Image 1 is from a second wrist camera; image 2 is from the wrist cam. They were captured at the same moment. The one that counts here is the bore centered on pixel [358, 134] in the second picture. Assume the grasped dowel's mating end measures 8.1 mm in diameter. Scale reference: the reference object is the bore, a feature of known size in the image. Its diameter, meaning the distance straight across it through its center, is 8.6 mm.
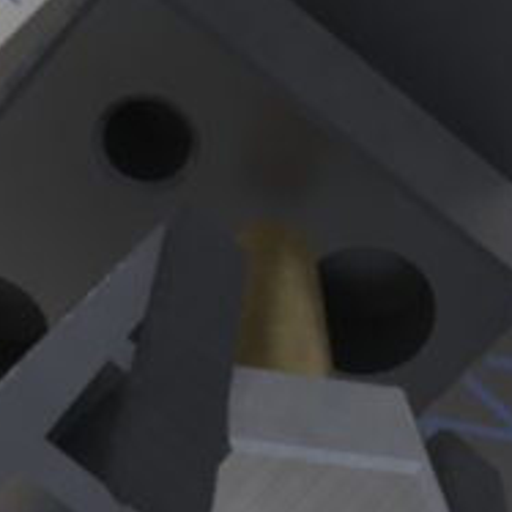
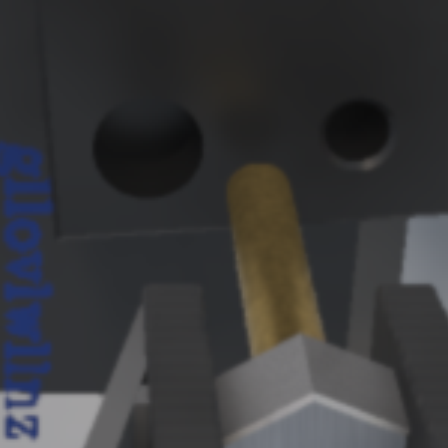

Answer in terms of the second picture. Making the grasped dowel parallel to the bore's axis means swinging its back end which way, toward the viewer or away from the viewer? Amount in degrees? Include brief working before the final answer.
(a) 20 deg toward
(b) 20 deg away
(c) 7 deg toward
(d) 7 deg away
Leading end at (258, 191)
30 mm back along its center line: (285, 335)
If it were straight, that would be at (285, 306)
The difference has a component of 28.7 px away from the viewer
At about 8.01 px/mm, that's 28.7 / 8.01 = 3.6 mm
Its back end leans asin(3.6 / 30) = 7° that way, so its leading end points toward the viewer
=> c
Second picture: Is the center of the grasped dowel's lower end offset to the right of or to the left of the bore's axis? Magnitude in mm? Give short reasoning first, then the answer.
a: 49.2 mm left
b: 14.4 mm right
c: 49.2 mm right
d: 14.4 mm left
Leading end at (258, 191), bore at (358, 134)
Gap along the axis ≈ 10.2 mm
Pushed straight in, it lands at (250, 158)
Its miss has a component of 110.1 px to the left
Scale that way ≈ 7.64 px/mm
Offset = 110.1 / 7.64 = 14.4 mm
=> d
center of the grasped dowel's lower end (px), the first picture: (271, 262)
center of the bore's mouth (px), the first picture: (145, 144)
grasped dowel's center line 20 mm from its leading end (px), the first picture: (277, 353)
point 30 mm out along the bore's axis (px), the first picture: (93, 288)
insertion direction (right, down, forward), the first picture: [0.00, -0.37, 0.93]
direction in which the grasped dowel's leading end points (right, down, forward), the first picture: [-0.08, -0.28, 0.96]
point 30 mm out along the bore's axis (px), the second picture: (400, 236)
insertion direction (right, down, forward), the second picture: [-0.01, -0.39, 0.92]
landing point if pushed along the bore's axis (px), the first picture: (276, 215)
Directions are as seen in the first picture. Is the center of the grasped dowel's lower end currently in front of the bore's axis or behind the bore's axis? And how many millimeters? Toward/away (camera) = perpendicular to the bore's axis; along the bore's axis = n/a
behind, 4.3 mm
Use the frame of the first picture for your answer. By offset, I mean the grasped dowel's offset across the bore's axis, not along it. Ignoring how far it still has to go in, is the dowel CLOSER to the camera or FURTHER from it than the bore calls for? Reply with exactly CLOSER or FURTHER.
FURTHER
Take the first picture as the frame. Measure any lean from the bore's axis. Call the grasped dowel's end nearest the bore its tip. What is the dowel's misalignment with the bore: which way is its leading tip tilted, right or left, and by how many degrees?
Left, 3 degrees
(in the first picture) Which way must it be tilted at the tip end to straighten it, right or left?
right
